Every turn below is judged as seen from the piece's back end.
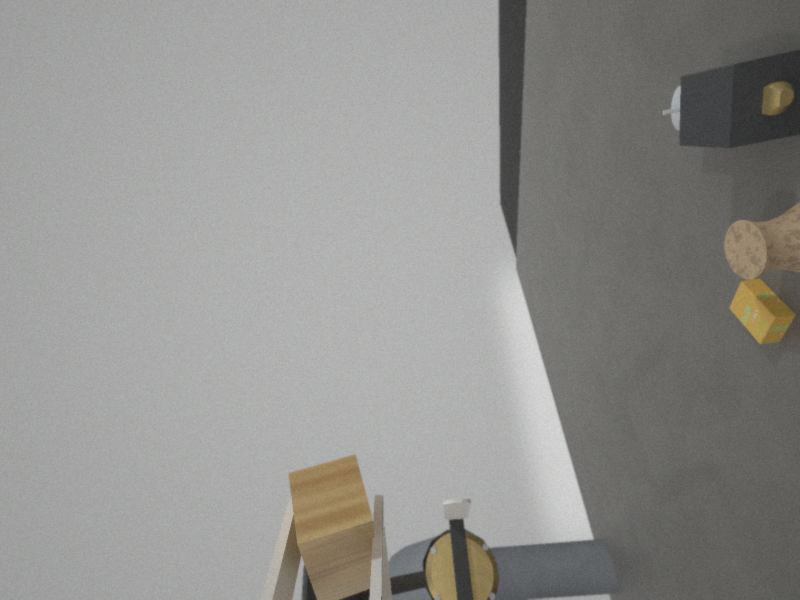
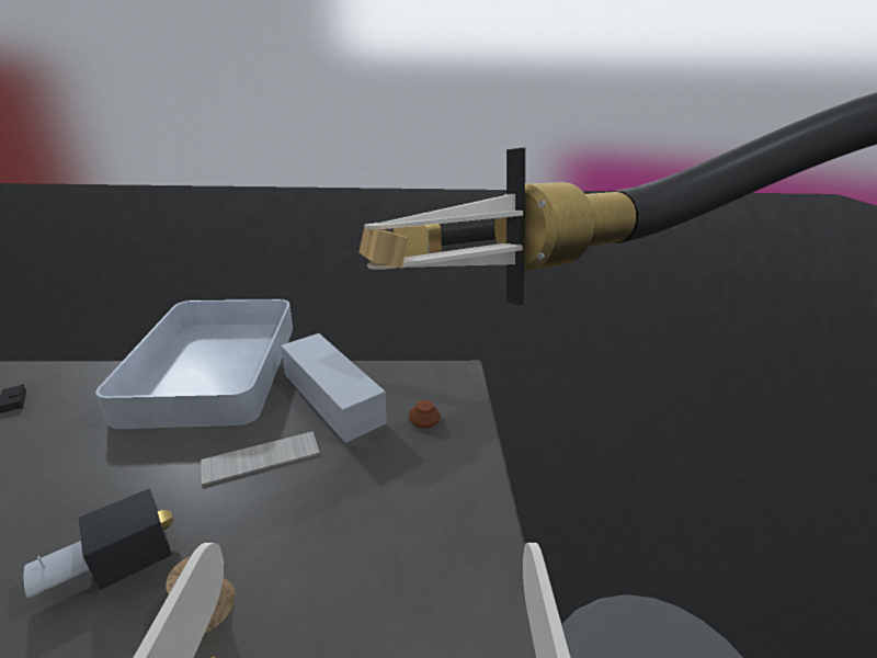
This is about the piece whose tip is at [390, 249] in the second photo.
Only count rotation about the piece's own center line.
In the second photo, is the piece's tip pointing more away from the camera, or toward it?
toward
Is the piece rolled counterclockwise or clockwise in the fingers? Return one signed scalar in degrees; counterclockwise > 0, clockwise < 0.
17
